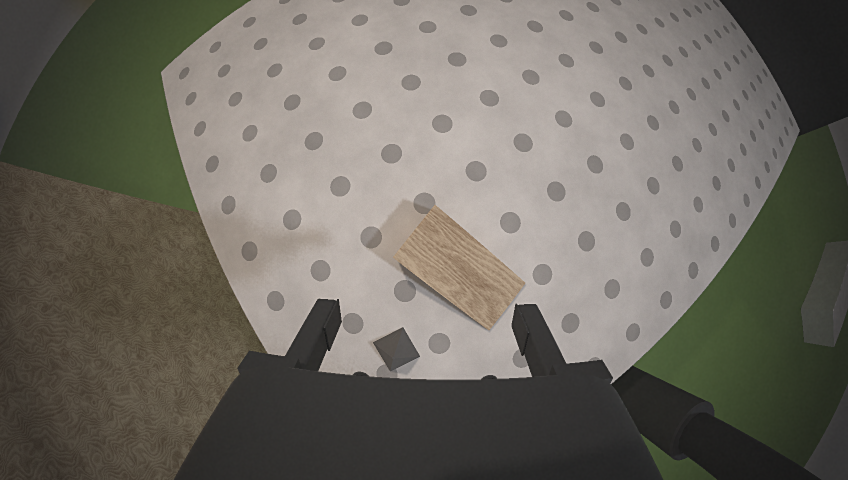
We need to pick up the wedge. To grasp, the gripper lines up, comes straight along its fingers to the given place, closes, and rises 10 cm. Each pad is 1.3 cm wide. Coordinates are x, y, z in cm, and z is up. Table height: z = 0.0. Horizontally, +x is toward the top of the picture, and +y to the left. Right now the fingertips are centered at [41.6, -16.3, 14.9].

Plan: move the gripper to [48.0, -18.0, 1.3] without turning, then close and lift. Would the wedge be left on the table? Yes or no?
Yes

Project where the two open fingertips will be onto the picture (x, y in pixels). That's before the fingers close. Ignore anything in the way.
[400, 217] and [491, 219]
